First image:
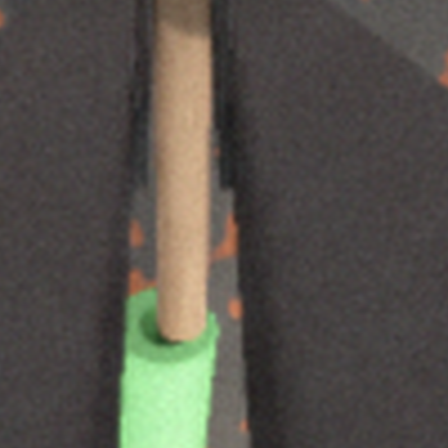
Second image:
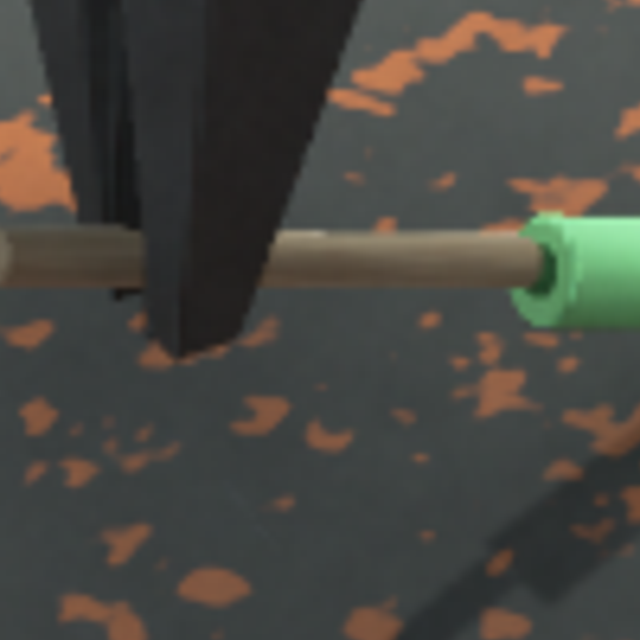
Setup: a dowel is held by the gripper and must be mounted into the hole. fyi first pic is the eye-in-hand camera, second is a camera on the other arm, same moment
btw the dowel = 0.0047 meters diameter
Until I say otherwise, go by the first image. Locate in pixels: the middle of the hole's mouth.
(165, 325)
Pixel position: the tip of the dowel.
(181, 323)
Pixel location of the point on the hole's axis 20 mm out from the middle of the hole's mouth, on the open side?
(179, 172)
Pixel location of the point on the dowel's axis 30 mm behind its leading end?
(182, 92)
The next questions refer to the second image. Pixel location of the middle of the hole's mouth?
(539, 271)
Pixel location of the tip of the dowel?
(527, 262)
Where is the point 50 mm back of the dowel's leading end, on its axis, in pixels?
(54, 257)
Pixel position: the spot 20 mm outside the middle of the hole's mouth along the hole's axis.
(353, 267)
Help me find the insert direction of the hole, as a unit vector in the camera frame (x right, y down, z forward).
[0.73, -0.05, 0.68]
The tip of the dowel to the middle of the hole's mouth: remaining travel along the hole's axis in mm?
0.3 mm
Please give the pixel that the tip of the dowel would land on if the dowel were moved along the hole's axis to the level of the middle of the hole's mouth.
(530, 262)
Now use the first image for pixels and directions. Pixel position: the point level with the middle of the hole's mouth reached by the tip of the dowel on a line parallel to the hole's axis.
(181, 325)
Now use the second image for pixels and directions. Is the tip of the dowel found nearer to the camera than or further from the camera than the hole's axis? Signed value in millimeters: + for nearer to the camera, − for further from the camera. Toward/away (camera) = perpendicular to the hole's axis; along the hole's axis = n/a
-1.3
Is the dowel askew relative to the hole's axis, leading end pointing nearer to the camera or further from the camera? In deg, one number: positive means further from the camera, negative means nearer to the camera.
4
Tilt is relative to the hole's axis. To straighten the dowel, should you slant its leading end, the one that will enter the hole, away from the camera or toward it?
toward
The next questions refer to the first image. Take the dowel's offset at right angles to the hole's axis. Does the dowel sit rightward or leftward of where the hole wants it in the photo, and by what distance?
Rightward, 1.6 mm
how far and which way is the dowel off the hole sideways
1.6 mm right
